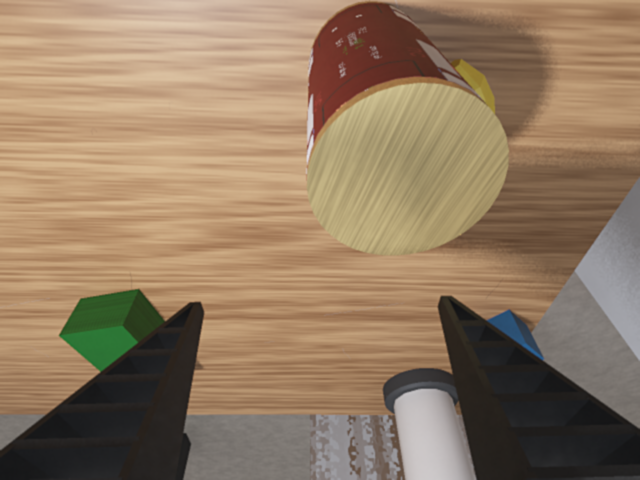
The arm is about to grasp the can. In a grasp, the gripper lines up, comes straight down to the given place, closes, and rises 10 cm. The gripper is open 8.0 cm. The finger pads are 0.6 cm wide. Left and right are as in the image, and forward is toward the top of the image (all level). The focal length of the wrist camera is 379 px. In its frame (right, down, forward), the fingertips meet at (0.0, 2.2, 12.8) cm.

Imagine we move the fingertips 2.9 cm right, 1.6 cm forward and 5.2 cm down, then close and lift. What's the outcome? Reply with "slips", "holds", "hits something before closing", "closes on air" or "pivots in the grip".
holds

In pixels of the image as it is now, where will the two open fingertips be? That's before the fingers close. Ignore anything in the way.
(292, 181) and (485, 176)

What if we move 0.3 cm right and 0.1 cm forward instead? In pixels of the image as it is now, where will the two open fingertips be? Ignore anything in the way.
(211, 305) and (448, 299)

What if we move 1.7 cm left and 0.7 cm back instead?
(156, 320) and (385, 314)

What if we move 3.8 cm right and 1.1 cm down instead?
(314, 281) and (536, 276)
